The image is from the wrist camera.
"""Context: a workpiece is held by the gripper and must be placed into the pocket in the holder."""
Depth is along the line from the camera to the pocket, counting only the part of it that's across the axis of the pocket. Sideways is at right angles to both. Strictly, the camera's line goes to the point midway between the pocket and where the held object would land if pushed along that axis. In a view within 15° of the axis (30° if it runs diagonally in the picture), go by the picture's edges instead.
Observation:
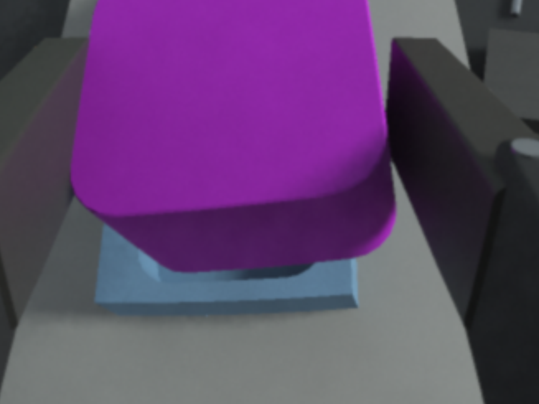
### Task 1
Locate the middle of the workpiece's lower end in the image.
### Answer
(264, 149)
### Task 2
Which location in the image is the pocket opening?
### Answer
(229, 191)
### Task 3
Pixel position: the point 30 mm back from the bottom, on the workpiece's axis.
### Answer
(225, 75)
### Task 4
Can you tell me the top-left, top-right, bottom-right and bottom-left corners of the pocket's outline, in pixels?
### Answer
(151, 120), (318, 101), (324, 275), (135, 283)
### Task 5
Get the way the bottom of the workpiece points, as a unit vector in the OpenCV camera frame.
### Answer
[0.26, 0.52, 0.81]
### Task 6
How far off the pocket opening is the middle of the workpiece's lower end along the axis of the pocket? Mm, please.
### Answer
43.6 mm
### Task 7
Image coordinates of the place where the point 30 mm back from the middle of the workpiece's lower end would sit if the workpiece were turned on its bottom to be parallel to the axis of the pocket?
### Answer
(226, 71)
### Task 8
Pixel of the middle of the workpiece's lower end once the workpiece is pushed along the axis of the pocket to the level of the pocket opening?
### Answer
(300, 220)
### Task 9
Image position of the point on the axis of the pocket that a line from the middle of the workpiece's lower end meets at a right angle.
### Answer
(178, 116)
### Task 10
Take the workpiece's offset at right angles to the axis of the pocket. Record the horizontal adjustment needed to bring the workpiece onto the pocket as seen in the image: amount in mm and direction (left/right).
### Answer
12.9 mm left
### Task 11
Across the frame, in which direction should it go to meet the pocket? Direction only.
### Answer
left
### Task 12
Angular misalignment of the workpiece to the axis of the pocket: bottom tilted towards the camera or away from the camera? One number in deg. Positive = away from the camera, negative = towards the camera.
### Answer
1
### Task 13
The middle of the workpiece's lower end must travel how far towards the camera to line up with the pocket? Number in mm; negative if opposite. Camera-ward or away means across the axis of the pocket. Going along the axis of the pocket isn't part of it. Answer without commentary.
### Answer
-19.6
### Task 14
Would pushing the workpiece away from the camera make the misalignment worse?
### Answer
No
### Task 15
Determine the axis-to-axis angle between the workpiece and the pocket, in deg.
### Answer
1 deg
